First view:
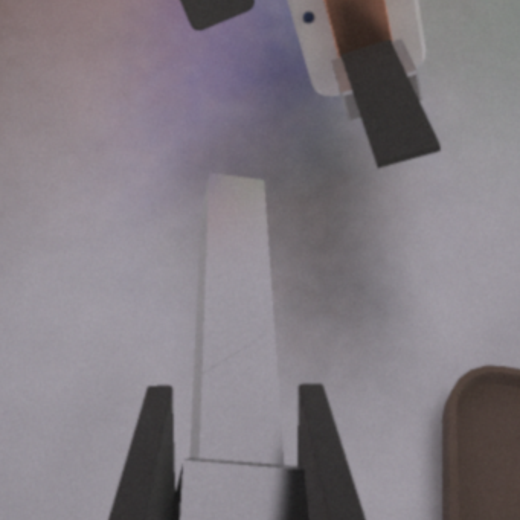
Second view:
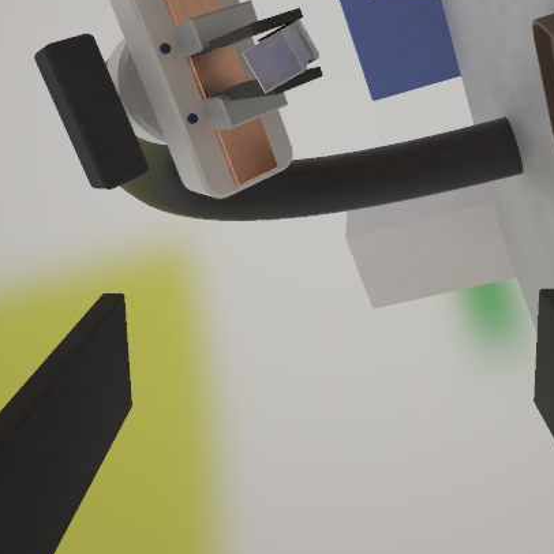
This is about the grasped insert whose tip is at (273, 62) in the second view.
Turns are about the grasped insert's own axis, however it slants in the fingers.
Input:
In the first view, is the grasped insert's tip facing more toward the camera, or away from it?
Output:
Away
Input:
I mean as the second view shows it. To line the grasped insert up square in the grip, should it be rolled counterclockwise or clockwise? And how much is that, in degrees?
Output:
11° clockwise
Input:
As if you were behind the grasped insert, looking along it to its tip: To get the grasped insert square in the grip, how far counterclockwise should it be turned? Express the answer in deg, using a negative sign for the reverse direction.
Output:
11
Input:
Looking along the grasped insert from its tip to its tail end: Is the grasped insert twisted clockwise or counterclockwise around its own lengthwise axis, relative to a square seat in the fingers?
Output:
Counterclockwise
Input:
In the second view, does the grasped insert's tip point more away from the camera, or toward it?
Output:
Toward
